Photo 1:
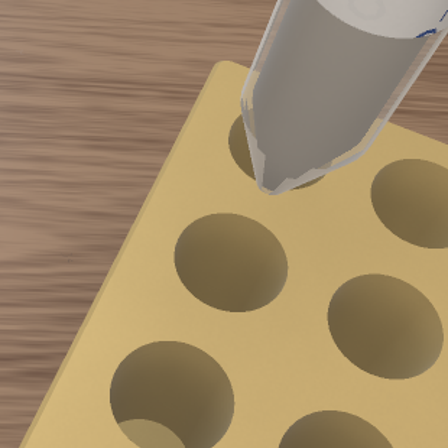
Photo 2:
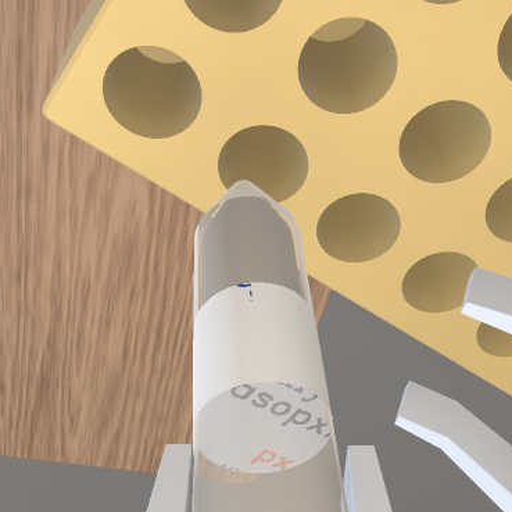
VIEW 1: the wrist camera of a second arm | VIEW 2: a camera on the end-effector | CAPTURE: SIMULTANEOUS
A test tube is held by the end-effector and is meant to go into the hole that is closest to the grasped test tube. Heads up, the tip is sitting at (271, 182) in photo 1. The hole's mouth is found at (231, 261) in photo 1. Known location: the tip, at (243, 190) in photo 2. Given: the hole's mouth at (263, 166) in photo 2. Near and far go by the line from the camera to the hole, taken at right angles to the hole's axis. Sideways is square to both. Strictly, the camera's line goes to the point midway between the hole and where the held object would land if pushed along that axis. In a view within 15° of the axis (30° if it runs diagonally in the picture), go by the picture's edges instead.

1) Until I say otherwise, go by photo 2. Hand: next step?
Tilt the test tube's tail end 3° left, pivoting on its tip. Shift the test tube 5.0 mm right and 5.0 mm away from the camera. Then slide it straight in.
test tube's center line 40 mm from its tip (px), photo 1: (354, 23)
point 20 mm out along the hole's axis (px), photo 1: (256, 204)
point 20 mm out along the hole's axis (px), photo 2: (264, 210)
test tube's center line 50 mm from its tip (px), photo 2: (255, 331)
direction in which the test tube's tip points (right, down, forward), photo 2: [-0.08, -0.68, 0.73]
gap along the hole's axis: 19.0 mm
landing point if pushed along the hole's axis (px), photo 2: (243, 149)
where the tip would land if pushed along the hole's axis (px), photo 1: (246, 237)

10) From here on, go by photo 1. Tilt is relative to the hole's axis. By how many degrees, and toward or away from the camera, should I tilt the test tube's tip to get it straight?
2 degrees, toward the camera.

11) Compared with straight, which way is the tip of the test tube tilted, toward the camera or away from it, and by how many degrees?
Away from the camera, 2°
